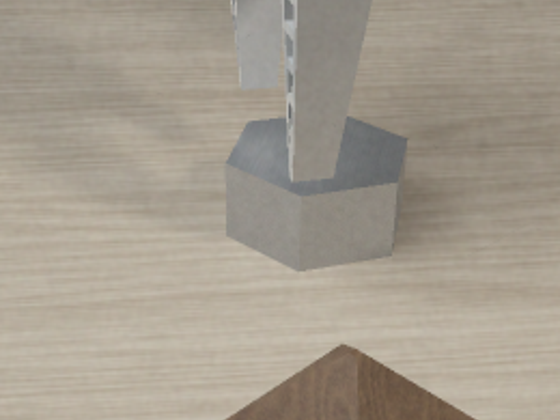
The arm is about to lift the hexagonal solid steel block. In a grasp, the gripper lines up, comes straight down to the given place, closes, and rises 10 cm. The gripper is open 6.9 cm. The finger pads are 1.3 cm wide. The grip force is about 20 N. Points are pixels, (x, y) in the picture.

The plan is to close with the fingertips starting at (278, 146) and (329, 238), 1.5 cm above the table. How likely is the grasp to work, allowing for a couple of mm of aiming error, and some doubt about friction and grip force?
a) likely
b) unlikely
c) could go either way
a
